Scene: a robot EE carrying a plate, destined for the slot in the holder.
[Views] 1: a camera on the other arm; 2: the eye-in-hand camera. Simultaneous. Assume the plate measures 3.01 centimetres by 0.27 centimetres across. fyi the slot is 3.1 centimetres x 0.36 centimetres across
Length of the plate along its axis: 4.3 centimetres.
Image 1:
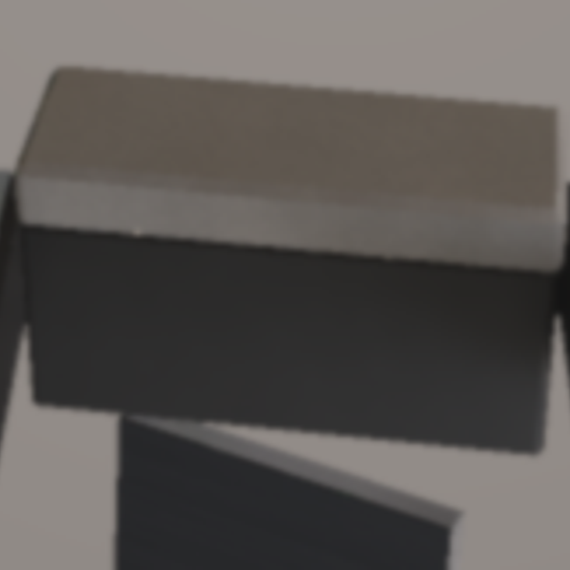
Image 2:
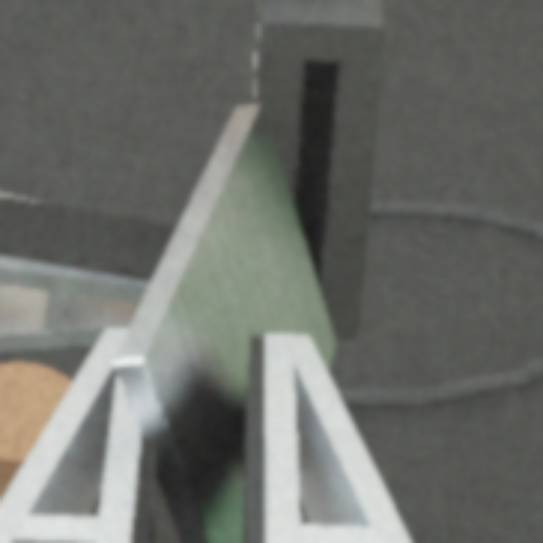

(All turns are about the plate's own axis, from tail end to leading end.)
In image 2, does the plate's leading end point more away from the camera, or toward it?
Away
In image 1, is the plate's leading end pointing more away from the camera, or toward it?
Toward
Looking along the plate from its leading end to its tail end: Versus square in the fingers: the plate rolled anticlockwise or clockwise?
Clockwise
